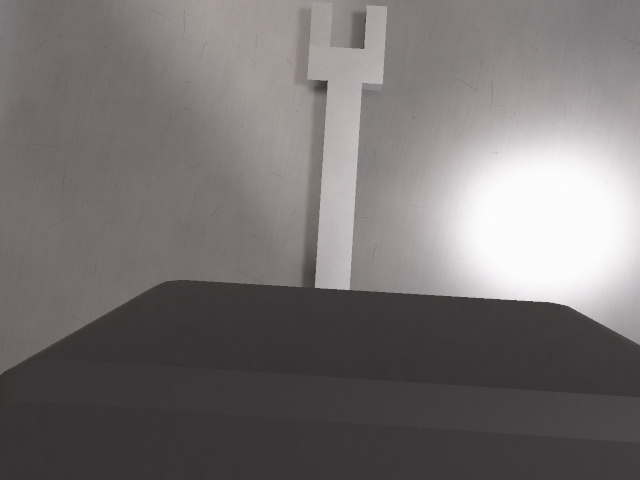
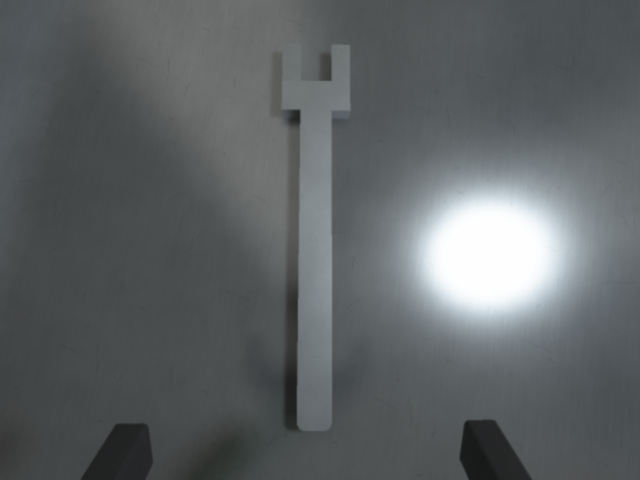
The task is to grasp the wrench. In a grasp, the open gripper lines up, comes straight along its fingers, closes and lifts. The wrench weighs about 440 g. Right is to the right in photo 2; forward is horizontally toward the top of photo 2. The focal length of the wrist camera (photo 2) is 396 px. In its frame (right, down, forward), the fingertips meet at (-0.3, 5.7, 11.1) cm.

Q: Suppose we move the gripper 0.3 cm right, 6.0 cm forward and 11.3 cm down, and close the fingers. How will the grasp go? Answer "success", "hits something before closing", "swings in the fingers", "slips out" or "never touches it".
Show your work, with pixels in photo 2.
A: Open fingertips: (239, 263) and (387, 263)
Their height above the table: 0.7 cm
Way in: clear.
The fingers overlap it by 0.7 cm from their tips.
Width at the pads: 1.8 cm
Once gripped, the pads press on it head-on.
Weight: about 440 g
Center of mass: (315, 207)
The pads can hold that.
Answer: success

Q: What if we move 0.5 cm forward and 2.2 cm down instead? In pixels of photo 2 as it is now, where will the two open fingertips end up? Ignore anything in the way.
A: (178, 403) and (435, 401)

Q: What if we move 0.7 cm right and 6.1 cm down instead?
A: (223, 392) and (424, 390)

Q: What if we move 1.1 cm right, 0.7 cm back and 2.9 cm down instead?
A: (214, 434) and (462, 431)

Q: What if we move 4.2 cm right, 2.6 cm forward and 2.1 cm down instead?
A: (303, 340) and (552, 339)

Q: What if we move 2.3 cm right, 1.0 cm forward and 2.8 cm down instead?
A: (248, 385) and (492, 383)

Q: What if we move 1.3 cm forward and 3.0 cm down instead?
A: (186, 375) and (427, 373)

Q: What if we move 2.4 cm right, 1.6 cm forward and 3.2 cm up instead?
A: (213, 418) and (629, 414)
